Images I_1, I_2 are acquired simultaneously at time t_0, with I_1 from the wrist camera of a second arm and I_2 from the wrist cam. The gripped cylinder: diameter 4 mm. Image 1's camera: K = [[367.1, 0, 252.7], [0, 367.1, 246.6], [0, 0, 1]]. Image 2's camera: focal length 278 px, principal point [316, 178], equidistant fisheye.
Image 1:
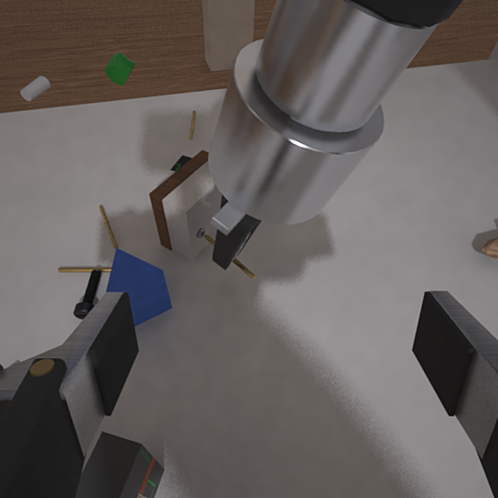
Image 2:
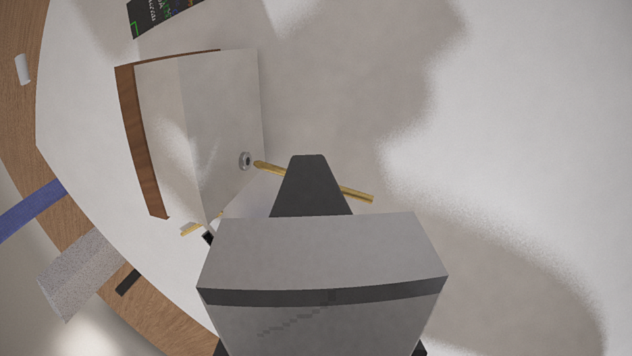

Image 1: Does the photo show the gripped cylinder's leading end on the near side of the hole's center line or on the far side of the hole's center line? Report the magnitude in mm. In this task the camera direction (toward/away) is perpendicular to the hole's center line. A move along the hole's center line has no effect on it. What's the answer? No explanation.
0 mm
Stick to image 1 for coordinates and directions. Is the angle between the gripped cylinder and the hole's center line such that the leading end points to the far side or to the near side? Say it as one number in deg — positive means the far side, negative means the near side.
7
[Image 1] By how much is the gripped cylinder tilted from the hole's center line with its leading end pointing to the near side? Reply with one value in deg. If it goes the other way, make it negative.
-7
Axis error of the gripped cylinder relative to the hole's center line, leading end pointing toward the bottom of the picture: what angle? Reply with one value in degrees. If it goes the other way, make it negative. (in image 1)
-11
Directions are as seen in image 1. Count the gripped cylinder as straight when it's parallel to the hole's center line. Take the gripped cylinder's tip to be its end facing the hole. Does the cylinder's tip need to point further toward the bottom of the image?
Yes
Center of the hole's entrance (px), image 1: [202, 233]
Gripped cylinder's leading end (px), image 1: [205, 235]
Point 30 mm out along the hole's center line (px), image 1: [232, 249]
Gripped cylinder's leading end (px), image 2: [254, 162]
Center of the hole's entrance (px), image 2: [247, 161]
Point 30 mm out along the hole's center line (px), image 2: [308, 167]
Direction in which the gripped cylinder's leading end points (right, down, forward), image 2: [-0.95, -0.29, 0.12]
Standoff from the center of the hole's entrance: 3 mm
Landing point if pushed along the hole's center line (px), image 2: [247, 162]
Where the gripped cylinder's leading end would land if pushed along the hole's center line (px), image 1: [202, 233]
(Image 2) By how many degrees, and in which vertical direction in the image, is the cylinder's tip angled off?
11° up
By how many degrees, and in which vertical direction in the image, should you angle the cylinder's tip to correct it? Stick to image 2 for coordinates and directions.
11° down
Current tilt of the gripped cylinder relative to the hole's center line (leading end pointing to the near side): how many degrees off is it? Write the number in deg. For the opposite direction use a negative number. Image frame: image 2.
6
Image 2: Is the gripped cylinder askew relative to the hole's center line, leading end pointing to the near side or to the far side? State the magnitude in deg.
Near side, 6°
